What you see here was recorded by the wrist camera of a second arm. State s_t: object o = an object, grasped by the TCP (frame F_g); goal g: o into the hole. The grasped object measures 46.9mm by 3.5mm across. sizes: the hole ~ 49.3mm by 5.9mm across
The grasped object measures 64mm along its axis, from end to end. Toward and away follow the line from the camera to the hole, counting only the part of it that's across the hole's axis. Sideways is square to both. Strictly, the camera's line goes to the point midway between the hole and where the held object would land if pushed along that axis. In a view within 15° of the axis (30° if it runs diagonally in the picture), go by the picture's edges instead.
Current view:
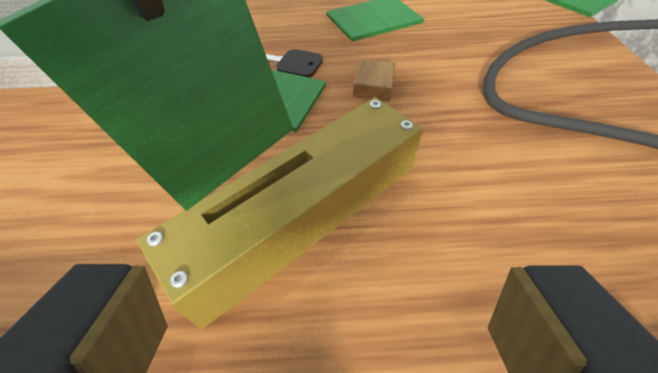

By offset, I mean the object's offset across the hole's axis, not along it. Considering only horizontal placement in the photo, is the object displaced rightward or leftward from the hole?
It's displaced leftward.

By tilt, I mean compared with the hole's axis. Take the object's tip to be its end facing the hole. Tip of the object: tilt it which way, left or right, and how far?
9.6° to the left

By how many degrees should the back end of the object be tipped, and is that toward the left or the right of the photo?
9.6°, toward the right.

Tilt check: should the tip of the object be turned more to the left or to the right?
left

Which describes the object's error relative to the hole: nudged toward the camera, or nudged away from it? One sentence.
It's nudged toward the camera.

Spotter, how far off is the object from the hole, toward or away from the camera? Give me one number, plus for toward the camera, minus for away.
+1 mm
